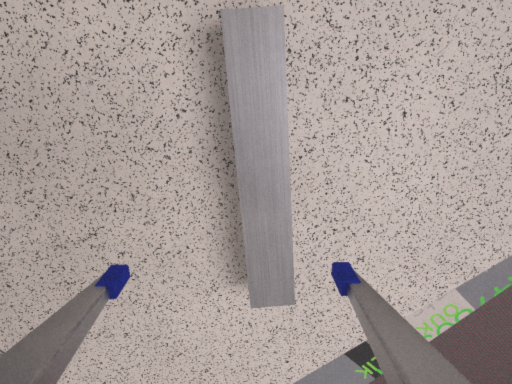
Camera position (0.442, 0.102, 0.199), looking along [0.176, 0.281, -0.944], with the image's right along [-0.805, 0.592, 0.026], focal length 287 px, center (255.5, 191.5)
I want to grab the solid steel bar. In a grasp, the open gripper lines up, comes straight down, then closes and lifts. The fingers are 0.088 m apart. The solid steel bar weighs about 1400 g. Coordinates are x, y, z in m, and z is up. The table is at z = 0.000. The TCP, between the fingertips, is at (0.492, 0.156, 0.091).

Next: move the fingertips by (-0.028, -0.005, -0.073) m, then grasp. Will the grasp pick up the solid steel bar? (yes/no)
yes

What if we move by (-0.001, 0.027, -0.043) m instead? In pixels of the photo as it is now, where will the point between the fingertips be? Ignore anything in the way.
(264, 258)
